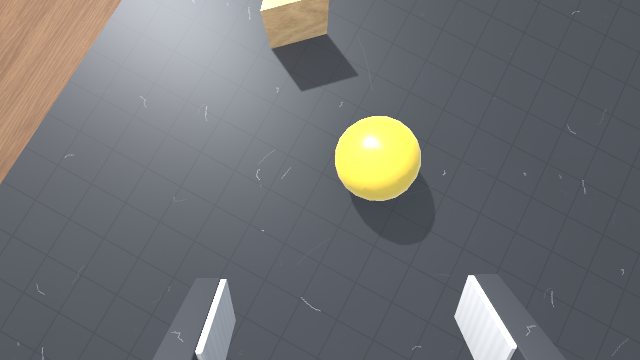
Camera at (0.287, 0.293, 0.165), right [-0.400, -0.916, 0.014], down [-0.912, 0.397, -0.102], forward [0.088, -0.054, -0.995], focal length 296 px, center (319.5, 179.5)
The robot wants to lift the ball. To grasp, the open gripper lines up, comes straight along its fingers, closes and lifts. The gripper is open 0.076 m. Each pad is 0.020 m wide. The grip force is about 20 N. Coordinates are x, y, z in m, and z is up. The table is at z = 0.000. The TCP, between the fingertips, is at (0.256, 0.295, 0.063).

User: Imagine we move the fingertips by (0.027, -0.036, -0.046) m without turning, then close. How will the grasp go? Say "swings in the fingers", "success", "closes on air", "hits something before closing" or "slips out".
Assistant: success

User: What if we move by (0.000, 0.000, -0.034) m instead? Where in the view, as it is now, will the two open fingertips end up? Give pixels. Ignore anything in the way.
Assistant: (254, 276) and (424, 274)

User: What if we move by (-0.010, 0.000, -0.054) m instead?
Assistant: (269, 287) and (418, 285)

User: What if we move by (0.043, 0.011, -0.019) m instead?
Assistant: (178, 195) and (366, 193)
